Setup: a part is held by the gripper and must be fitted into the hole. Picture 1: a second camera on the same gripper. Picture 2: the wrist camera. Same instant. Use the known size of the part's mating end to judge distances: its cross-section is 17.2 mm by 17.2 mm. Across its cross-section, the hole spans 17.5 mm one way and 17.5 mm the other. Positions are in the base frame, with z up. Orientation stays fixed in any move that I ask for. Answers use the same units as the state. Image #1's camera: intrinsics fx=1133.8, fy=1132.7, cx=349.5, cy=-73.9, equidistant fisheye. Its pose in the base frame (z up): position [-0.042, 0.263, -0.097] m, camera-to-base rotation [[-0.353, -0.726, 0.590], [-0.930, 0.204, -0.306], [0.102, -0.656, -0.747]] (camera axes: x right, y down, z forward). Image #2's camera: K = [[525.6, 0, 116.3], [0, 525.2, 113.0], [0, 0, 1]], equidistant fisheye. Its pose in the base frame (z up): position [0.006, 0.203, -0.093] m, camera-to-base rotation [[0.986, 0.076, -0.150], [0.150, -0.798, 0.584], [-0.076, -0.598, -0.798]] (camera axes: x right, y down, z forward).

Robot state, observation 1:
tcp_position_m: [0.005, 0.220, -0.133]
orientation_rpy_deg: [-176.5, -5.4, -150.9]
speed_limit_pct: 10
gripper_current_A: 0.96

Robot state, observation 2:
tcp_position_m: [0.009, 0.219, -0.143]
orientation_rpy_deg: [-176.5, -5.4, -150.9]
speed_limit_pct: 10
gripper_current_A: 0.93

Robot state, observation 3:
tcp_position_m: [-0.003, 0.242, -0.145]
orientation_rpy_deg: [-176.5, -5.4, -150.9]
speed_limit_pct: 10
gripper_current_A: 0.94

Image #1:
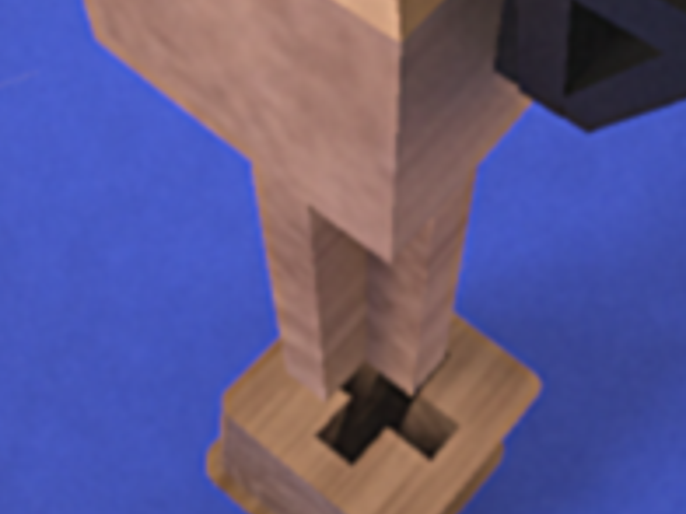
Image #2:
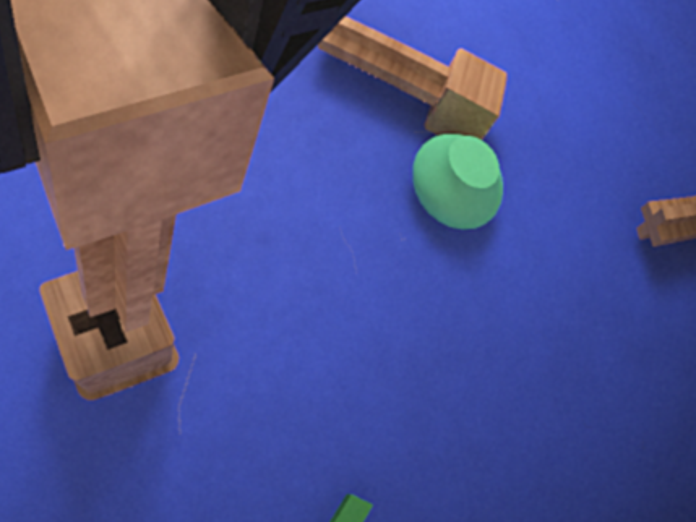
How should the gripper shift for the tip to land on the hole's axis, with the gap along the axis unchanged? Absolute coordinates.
[-0.008, 0.240, -0.145]
